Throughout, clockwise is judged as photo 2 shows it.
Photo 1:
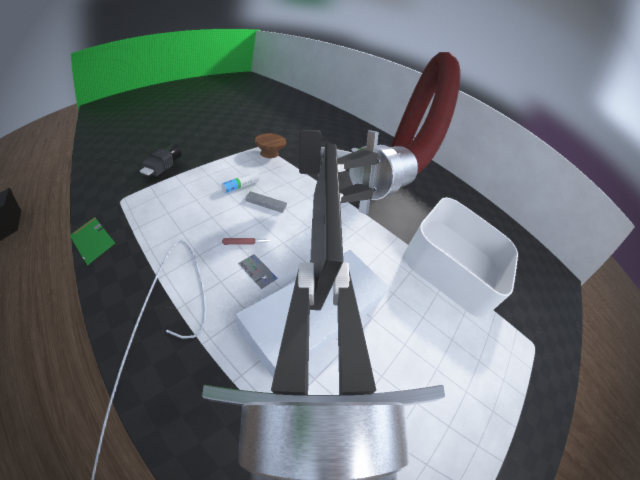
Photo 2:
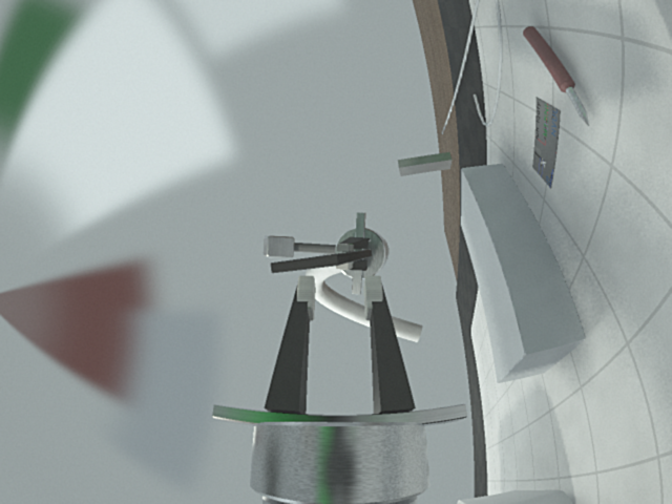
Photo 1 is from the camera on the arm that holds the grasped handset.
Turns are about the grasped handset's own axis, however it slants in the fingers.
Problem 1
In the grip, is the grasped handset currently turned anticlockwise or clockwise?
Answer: anticlockwise
